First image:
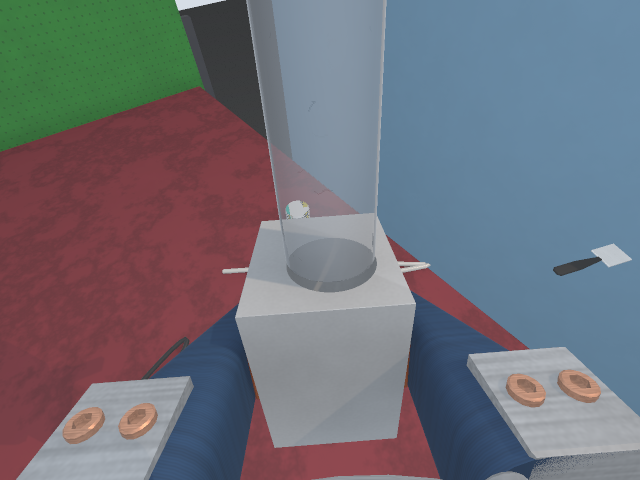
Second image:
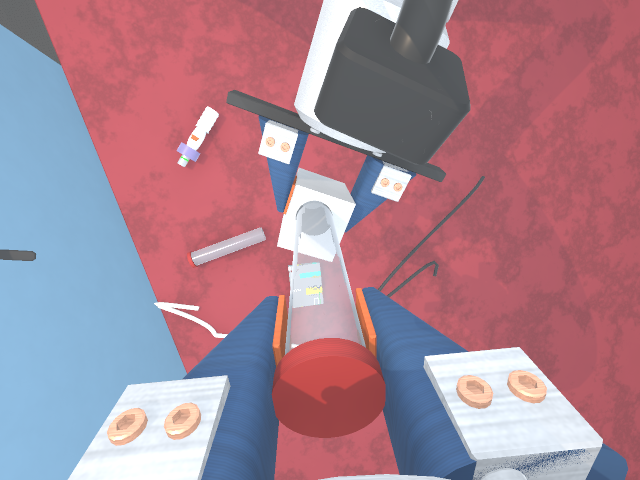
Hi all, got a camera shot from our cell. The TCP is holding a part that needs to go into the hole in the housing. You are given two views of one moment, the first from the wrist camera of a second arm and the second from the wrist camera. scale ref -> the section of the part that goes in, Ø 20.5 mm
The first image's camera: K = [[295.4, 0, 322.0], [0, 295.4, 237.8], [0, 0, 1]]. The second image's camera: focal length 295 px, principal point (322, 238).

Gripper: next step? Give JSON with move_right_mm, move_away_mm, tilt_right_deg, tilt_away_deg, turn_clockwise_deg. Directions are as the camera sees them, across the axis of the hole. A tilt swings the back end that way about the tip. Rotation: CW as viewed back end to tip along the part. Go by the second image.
{"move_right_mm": -0.2, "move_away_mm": -0.1, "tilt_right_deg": 0, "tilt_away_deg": 0, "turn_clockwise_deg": 0}
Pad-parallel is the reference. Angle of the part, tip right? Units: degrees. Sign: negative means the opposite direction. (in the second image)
0
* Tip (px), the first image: (330, 256)
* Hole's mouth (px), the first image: (331, 261)
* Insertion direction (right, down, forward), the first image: [0.06, 0.85, 0.52]
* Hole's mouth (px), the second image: (314, 218)
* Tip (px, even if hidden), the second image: (314, 219)
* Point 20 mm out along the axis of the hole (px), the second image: (315, 232)
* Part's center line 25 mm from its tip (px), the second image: (316, 237)
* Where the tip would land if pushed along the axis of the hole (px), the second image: (314, 218)
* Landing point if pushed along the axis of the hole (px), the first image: (330, 261)
